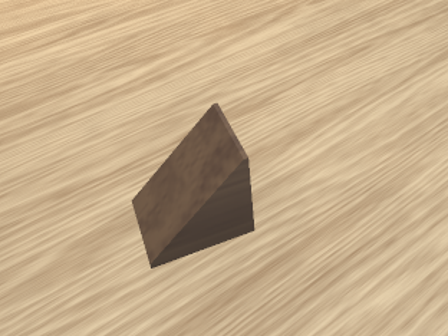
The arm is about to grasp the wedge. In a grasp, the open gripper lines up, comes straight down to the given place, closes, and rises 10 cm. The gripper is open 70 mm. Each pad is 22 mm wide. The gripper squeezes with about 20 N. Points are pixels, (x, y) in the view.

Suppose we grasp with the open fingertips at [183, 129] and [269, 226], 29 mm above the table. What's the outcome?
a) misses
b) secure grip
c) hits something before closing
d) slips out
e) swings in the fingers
b
